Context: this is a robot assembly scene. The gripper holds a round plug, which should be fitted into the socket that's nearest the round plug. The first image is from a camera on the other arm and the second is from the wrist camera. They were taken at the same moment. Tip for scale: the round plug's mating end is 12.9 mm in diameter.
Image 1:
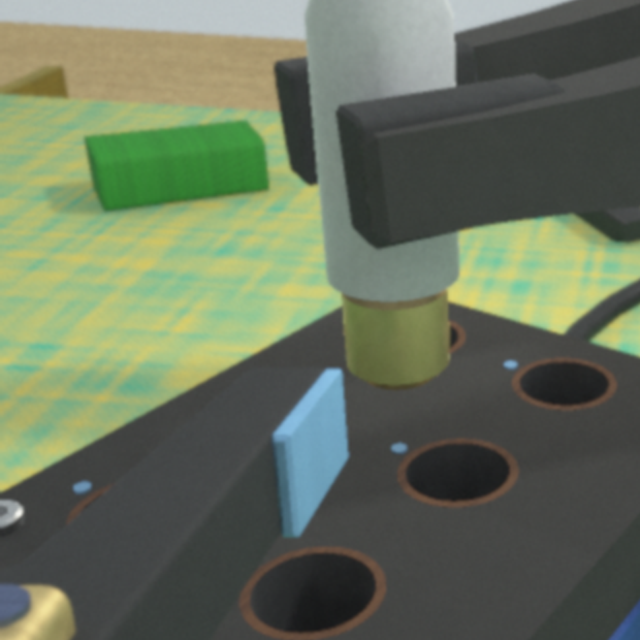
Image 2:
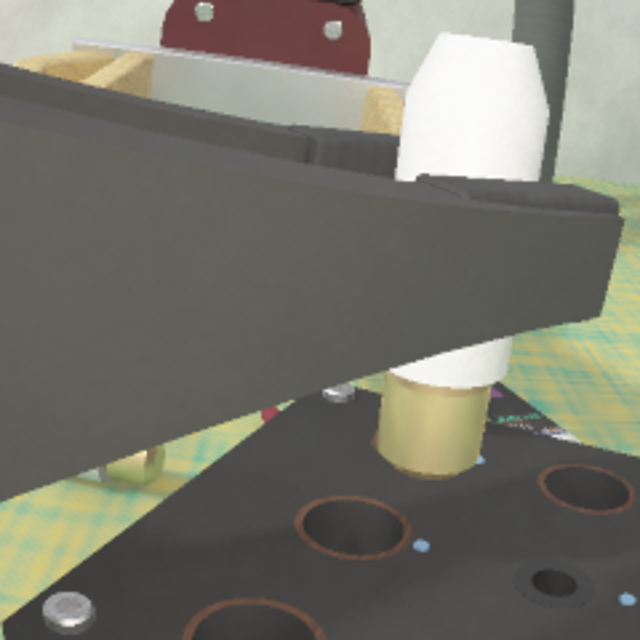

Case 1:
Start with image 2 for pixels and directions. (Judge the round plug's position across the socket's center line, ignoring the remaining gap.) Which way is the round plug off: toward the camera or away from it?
Toward the camera, 2 mm.
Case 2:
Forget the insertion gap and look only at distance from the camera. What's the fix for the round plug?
Move it away from the camera.
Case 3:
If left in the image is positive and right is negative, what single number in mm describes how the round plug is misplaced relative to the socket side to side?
-8 mm
